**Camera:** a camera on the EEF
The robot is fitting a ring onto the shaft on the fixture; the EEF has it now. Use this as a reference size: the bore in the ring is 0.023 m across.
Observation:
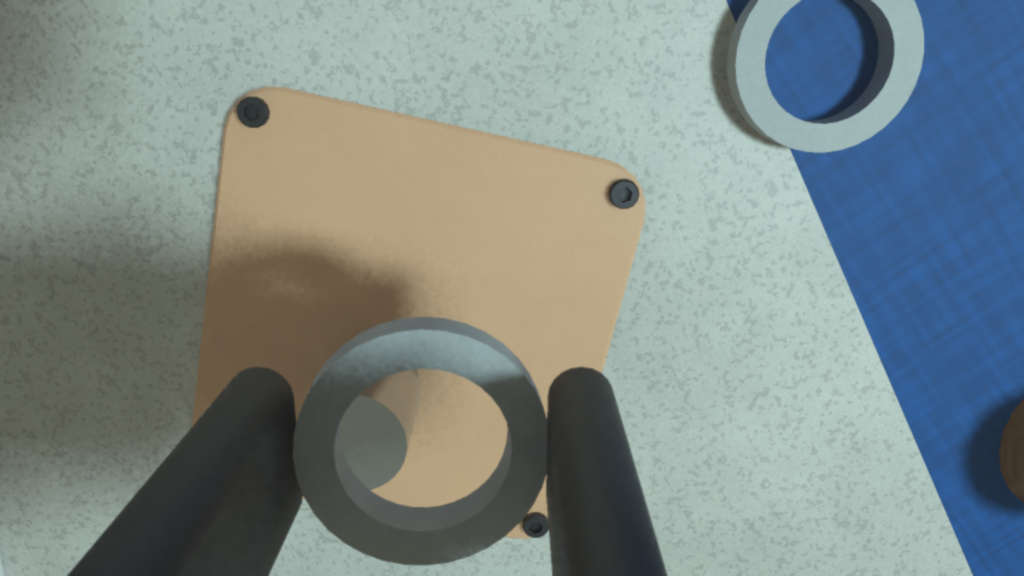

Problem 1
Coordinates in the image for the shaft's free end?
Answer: (352, 444)
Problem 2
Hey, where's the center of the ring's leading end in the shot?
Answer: (424, 432)
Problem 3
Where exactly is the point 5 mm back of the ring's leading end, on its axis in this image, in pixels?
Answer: (423, 447)
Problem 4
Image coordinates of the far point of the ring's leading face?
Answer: (390, 536)
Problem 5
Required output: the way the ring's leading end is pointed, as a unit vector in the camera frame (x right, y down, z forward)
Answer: [-0.09, -0.24, 0.97]
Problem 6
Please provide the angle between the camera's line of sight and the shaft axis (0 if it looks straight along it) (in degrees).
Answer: 30.8 degrees
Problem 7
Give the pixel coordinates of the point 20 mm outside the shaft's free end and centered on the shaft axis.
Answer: (327, 507)
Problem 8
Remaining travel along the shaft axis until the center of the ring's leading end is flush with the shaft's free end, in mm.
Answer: 28.1 mm
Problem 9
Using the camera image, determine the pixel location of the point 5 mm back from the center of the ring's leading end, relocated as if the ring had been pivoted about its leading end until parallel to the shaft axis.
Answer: (420, 450)
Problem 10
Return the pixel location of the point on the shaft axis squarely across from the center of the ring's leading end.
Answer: (314, 539)
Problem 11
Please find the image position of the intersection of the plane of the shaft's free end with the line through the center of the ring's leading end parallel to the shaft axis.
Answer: (442, 354)
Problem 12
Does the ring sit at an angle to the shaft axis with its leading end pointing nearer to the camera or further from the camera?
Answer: Further
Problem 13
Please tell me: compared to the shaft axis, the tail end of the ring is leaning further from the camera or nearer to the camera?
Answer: Nearer
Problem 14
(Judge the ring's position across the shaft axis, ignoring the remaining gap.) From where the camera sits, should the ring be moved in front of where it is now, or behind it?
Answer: behind
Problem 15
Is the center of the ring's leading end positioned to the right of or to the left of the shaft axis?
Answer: Right
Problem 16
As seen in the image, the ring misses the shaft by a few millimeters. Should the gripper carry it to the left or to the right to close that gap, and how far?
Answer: To the left, 10.0 mm
